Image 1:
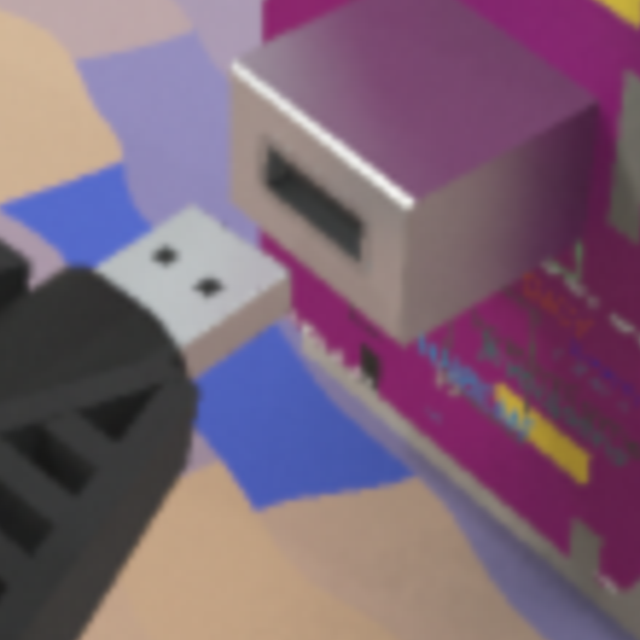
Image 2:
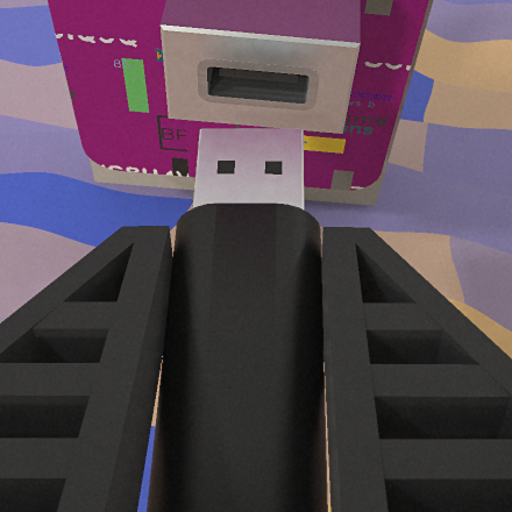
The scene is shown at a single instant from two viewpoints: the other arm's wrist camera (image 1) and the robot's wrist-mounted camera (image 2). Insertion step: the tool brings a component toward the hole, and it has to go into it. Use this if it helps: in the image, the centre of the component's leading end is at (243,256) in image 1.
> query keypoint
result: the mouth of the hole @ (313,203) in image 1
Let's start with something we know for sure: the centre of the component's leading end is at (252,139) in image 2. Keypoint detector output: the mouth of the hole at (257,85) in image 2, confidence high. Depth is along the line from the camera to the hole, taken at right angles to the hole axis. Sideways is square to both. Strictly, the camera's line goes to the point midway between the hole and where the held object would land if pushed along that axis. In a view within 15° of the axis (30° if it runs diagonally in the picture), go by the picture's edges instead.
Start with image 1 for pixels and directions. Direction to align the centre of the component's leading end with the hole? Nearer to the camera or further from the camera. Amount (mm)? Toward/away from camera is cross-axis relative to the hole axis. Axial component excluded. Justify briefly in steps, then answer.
Image 1: tip at (243,256), hole at (313,203)
Image 2: tip at (252,139), hole at (257,85)
Let g be the gap along the axis, d the offset away from image 1's camera, and s the offset downward in image 1
s ≈ 1.0 mm
In image 1 it looks 7.1 mm out along the axis: 0.87 g + 0.49 d = 7.1
In image 2 it looks 0.1 mm across the axis (right is positive): -0.61 d + 0.79 s = 0.1
Solving: g = 7.5 mm, d = 1.1 mm
Final answer: nearer, 1.1 mm
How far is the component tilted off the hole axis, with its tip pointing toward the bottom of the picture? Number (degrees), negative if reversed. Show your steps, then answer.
Tip at (243,256)
10 mm back along its center line: (148,320)
If it were straight, that would be at (143,310)
The difference has a component of 11.1 px toward the bottom of the picture
At about 12.64 px/mm, that's 11.1 / 12.64 = 0.9 mm
Its tail end leans asin(0.9 / 10) = 5° that way, so its tip points toward the top of the picture
Final answer: -5
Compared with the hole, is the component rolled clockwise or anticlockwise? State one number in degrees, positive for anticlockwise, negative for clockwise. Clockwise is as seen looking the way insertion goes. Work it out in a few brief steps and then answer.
Across its tip, its midline runs from (194,223) to (292,290)
Matched to the hole, that would run from (194,219) to (293,294)
So it's rolled about 4° anticlockwise
Final answer: +4
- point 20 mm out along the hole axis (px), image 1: (117,309)
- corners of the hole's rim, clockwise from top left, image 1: (267,143), (363,220), (361,265), (266,187)
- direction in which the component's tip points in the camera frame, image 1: [0.69, -0.43, 0.58]
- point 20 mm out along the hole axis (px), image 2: (242,217)
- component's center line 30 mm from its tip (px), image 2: (242,390)
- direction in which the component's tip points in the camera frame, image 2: [0.00, -0.83, 0.56]
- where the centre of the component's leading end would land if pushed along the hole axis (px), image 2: (257,94)
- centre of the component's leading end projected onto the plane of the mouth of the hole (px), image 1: (313,218)
